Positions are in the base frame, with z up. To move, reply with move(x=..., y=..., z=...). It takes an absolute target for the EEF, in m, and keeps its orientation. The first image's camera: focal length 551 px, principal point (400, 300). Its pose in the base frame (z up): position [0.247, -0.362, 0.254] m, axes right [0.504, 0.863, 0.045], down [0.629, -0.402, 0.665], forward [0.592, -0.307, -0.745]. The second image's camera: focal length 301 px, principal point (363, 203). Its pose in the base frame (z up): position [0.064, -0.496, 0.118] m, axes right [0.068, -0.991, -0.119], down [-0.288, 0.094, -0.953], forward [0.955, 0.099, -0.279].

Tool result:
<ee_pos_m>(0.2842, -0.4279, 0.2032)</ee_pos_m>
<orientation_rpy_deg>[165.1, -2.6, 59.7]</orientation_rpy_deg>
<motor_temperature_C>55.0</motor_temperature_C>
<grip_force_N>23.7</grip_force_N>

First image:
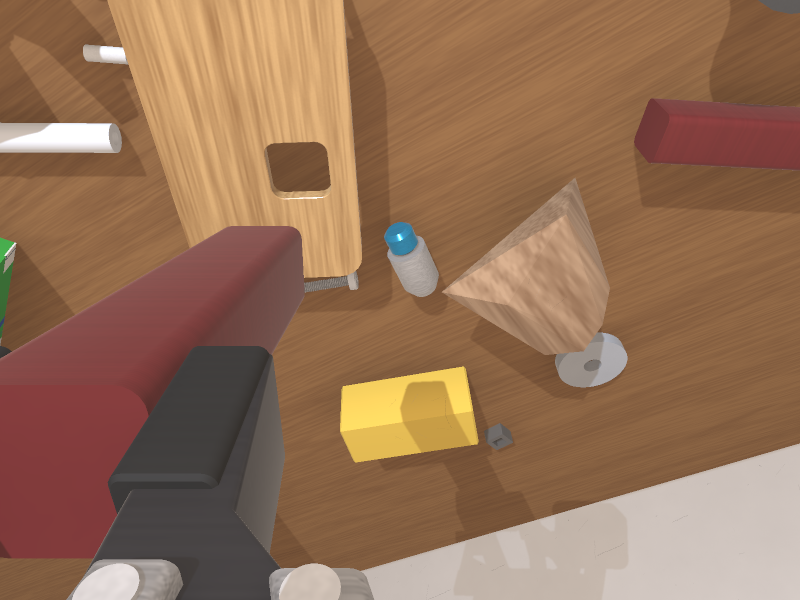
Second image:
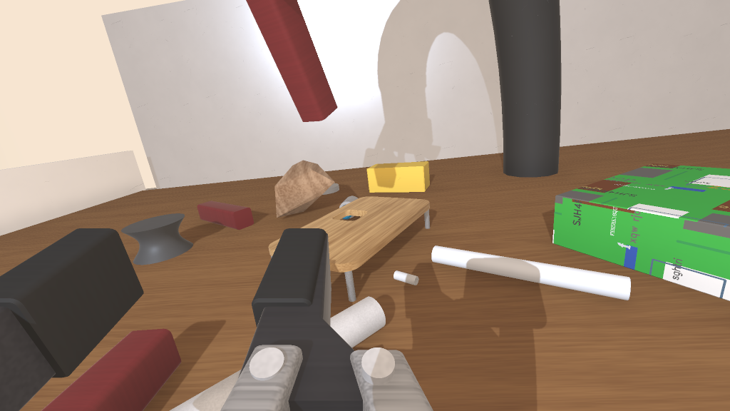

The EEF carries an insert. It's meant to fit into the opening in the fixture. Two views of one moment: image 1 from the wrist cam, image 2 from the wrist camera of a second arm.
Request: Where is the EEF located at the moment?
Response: (0.2842, -0.4279, 0.2032)

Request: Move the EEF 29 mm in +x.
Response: move(x=0.3132, y=-0.4279, z=0.2032)
